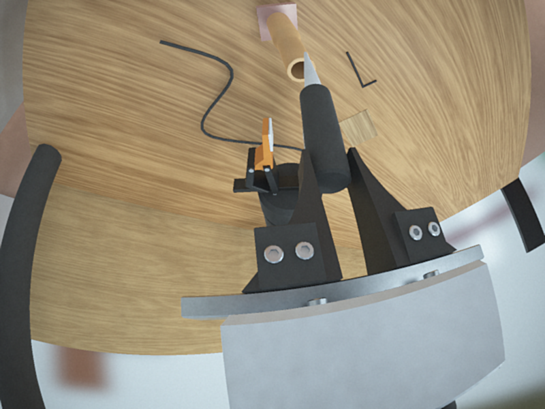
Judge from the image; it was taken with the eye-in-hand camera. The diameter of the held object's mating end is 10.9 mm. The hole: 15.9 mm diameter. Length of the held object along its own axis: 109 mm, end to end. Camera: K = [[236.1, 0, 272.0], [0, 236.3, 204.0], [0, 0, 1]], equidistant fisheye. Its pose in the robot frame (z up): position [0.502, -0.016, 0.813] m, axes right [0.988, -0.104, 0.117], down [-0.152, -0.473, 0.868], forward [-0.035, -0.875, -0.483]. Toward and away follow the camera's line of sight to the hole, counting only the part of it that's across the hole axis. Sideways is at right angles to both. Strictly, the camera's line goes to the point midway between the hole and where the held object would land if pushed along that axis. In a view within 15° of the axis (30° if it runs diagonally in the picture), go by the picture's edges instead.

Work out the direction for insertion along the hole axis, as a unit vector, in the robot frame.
[0.00, 0.00, -1.00]
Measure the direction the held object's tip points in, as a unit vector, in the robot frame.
[0.13, 0.00, -0.99]
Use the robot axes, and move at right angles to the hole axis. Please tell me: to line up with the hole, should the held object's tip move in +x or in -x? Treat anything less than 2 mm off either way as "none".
-x
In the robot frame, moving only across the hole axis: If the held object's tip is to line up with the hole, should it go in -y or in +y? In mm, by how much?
-y, 15.2 mm
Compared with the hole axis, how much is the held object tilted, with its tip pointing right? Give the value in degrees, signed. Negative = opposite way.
7
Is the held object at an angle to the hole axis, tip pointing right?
yes
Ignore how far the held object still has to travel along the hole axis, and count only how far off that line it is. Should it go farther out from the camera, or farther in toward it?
Farther out from the camera, 13.1 mm.
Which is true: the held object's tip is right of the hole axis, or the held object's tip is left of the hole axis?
right
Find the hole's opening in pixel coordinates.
[301, 70]
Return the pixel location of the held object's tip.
[305, 53]
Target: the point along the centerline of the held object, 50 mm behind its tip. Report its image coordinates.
[314, 91]
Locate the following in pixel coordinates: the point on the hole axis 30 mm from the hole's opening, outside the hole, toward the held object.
[311, 92]
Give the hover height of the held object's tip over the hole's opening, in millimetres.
1.8 mm
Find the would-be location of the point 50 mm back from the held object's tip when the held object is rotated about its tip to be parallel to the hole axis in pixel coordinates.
[325, 91]
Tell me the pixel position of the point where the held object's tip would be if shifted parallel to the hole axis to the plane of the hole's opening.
[304, 52]
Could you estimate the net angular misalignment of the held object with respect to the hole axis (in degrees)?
7°
